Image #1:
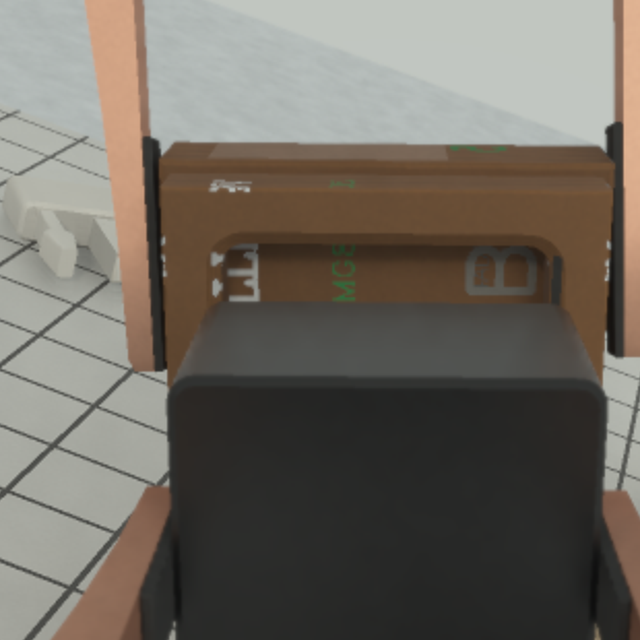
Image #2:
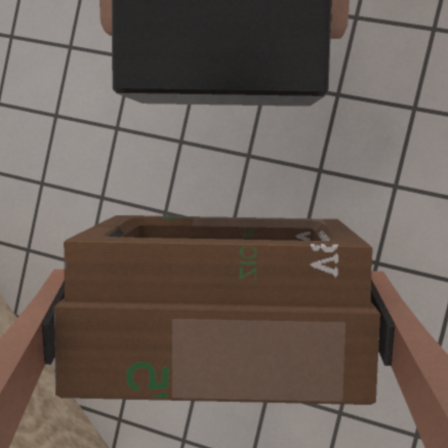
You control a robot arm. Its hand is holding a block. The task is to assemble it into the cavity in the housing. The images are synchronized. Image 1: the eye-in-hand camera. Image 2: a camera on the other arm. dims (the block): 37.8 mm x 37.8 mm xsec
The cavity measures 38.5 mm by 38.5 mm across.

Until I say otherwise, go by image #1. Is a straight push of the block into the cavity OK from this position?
Yes. It's lined up and straight, so guide it straight in.
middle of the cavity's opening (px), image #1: (384, 407)
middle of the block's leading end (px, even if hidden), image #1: (386, 476)
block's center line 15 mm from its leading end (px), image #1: (386, 527)
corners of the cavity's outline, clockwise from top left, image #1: (219, 245), (552, 249), (539, 558), (227, 555)
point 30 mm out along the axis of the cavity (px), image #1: (383, 492)
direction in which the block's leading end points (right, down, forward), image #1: [0.00, -0.35, 0.94]
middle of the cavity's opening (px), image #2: (223, 227)
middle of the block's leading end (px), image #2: (223, 100)
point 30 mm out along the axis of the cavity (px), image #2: (225, 72)
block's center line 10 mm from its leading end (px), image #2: (224, 47)
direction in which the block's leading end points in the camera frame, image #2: [-0.02, 0.99, 0.16]
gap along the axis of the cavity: 2.48 cm
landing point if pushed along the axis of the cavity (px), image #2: (221, 227)
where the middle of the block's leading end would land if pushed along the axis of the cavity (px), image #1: (387, 408)
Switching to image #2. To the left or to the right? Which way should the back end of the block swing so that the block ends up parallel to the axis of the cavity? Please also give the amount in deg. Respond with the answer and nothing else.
0°
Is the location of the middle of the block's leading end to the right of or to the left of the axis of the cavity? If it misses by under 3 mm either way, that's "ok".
ok
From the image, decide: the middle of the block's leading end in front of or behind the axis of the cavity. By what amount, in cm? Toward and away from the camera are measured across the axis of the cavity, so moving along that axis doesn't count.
behind, 0.02 cm
